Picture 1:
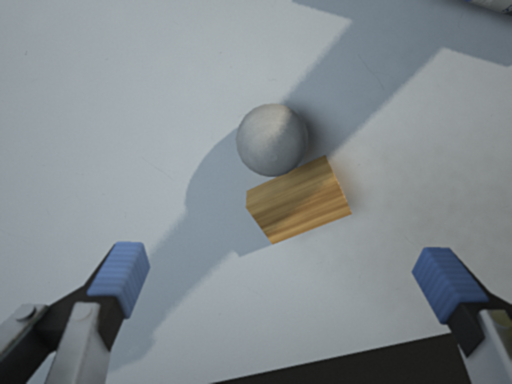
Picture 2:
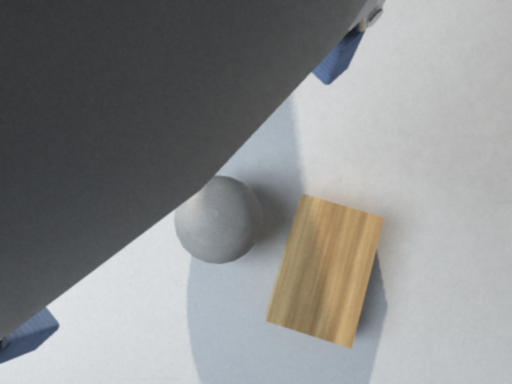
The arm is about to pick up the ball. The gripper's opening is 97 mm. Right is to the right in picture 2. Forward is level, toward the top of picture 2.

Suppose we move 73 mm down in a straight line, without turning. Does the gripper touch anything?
No
